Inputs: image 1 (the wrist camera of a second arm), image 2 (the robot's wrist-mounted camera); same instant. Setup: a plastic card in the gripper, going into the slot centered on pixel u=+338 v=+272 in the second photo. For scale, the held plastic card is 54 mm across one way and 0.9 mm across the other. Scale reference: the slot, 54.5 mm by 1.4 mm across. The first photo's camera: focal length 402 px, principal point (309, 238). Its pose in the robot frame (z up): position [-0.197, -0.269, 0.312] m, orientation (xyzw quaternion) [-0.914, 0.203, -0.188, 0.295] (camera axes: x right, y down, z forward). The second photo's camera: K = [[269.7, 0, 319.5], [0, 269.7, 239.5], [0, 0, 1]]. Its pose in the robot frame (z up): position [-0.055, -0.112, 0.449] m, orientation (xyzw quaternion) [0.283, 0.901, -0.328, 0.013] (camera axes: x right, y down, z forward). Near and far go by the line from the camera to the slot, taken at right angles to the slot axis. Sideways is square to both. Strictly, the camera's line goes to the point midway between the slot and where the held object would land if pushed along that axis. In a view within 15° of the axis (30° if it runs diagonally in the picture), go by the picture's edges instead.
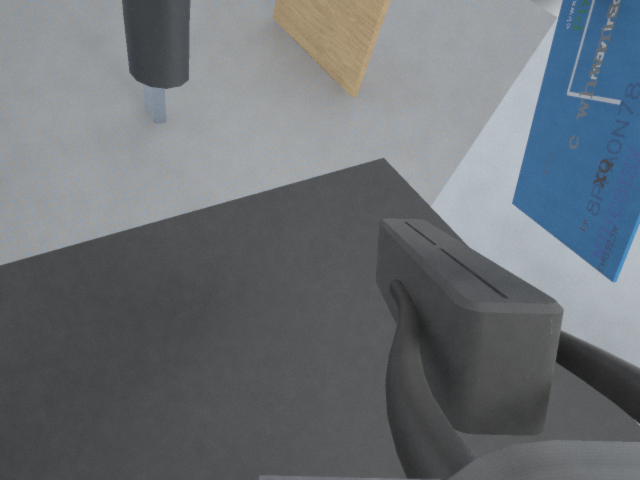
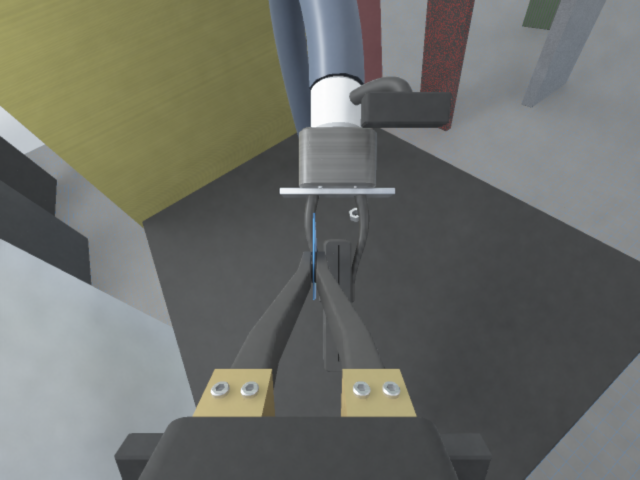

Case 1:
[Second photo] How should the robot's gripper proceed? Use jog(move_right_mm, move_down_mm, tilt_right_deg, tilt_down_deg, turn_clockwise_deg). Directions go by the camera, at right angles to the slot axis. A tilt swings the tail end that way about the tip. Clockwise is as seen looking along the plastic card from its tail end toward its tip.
jog(22.2, 6.4, 0, 13, 0)
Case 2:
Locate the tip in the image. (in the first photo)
(553, 235)
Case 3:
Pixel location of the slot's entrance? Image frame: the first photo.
(466, 268)
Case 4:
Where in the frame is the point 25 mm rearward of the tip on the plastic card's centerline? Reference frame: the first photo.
(578, 152)
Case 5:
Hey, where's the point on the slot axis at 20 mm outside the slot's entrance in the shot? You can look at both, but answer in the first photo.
(473, 206)
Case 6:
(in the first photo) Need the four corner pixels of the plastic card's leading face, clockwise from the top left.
(513, 205), (515, 205), (612, 279), (608, 279)
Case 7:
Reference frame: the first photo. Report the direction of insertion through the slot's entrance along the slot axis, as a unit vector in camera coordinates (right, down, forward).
[-0.02, 0.98, 0.21]
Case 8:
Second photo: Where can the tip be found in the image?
(315, 268)
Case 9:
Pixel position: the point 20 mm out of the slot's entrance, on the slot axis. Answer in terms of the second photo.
(340, 276)
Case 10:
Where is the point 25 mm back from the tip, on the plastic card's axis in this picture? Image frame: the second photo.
(315, 265)
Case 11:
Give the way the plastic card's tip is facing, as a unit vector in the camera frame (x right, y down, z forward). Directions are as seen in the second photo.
[0.00, 0.20, 0.98]
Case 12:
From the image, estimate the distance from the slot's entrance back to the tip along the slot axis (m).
0.013
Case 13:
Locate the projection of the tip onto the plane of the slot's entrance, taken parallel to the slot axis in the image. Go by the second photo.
(315, 266)
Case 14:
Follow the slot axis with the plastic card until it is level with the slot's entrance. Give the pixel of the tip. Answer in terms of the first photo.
(547, 275)
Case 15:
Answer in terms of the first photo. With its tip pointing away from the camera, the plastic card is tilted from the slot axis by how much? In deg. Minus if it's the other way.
12
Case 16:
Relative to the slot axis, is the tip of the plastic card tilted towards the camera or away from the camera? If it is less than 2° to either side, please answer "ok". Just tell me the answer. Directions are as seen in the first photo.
away
